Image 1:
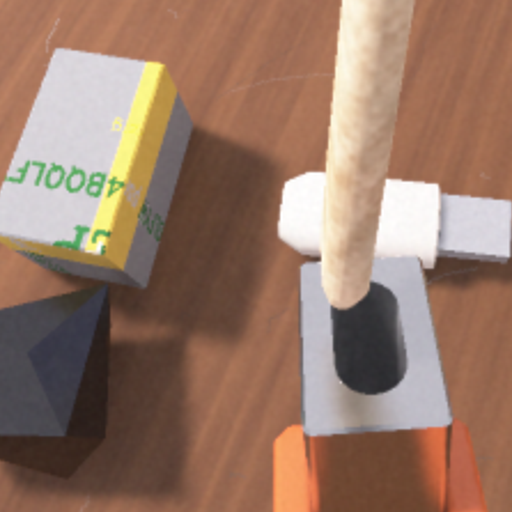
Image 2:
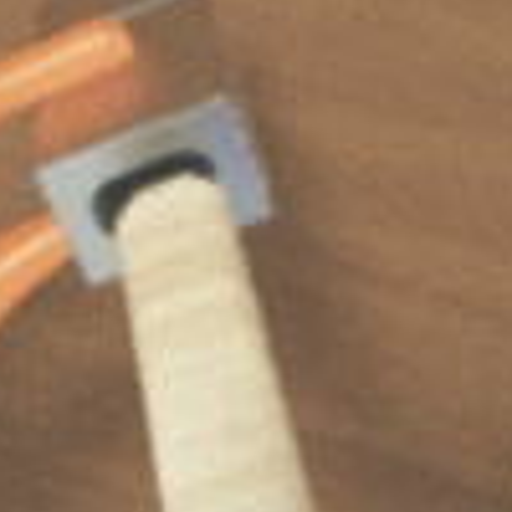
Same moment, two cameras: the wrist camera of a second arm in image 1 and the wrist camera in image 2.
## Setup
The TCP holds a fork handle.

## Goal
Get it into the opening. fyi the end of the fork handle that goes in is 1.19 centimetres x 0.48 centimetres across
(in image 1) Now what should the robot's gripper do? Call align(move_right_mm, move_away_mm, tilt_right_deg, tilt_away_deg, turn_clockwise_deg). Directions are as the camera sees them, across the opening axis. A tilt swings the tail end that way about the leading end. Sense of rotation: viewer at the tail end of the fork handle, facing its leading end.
align(2.7, -1.9, -7, -1, -1)
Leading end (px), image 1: (340, 282)
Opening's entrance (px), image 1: (367, 333)
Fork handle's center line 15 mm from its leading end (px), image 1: (353, 180)
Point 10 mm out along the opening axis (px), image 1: (365, 274)
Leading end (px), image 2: (167, 195)
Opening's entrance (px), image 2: (156, 195)
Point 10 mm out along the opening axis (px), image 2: (161, 237)
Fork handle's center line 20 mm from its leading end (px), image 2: (192, 307)
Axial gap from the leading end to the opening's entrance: 6.7 mm
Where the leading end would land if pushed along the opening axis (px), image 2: (163, 168)
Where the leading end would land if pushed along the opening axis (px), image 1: (343, 321)
